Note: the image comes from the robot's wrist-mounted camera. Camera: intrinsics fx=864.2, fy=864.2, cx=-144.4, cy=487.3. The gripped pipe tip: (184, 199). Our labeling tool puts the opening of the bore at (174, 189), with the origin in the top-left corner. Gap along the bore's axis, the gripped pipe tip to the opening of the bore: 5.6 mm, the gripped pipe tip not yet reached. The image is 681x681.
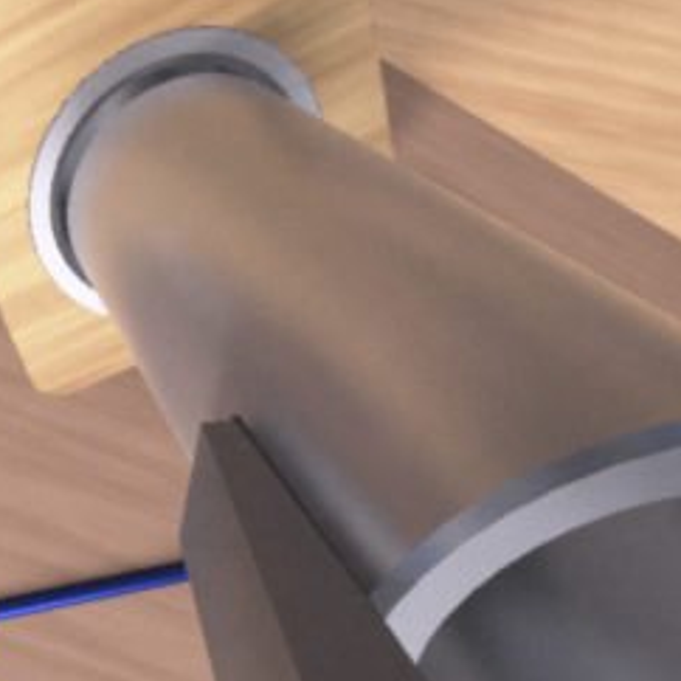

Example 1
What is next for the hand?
It's lined up and straight, so guide it straight in.
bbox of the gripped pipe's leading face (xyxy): [67, 73, 305, 306]
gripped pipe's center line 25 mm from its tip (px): (237, 254)
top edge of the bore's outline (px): (200, 66)
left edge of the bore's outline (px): (61, 190)
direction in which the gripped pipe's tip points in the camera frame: [-0.01, -0.59, 0.81]
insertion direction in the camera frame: [-0.01, -0.59, 0.81]
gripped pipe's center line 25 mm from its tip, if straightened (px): (238, 253)
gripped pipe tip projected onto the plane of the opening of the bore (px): (174, 189)
